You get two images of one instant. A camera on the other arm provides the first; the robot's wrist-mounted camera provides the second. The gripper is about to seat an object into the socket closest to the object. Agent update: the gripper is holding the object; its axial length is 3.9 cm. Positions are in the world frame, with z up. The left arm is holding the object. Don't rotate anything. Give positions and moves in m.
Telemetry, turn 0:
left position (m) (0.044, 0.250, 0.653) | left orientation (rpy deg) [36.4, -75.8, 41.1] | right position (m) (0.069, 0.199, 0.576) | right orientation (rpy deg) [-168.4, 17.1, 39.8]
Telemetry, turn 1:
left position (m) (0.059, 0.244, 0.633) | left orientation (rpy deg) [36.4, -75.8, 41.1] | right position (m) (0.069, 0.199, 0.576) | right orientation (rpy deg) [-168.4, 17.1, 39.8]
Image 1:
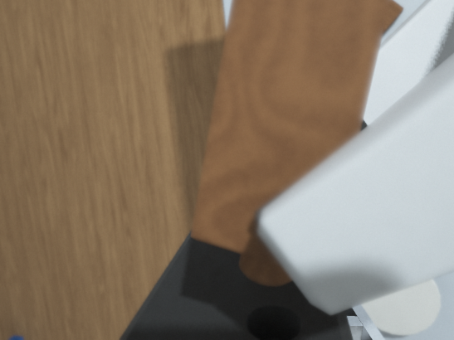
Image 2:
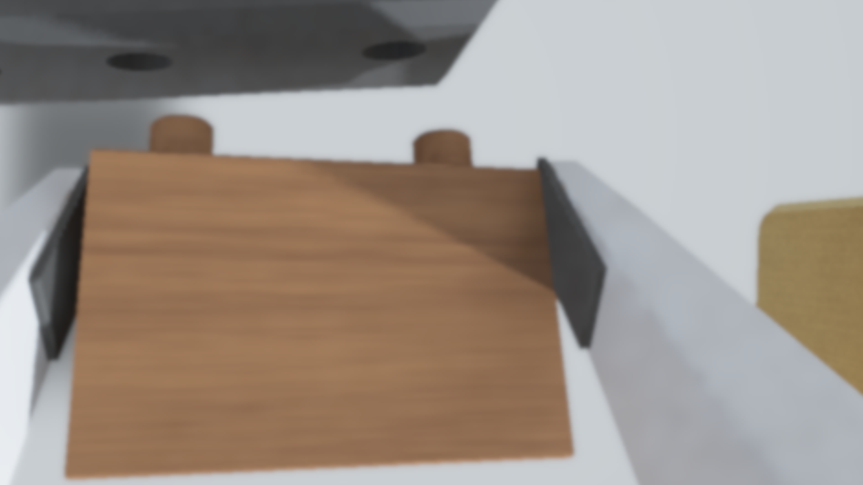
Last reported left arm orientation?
[36.4, -75.8, 41.1]
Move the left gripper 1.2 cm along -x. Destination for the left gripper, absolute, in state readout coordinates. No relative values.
(0.047, 0.244, 0.633)
